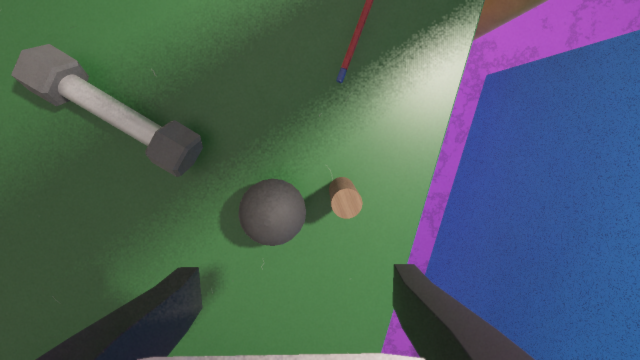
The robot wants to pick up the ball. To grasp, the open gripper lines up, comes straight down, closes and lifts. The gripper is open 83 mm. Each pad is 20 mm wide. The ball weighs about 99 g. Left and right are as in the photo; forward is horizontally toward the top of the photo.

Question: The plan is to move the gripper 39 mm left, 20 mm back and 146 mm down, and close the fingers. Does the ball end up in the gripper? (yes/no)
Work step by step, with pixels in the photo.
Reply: Open fingertips: [220, 222] and [310, 221]
Their height above the table: 66 mm
Way in: clear.
The fingers overlap it by 2 mm from their tips.
They meet a corner or a slope.
That's too steep for friction to hold.
Answer: no
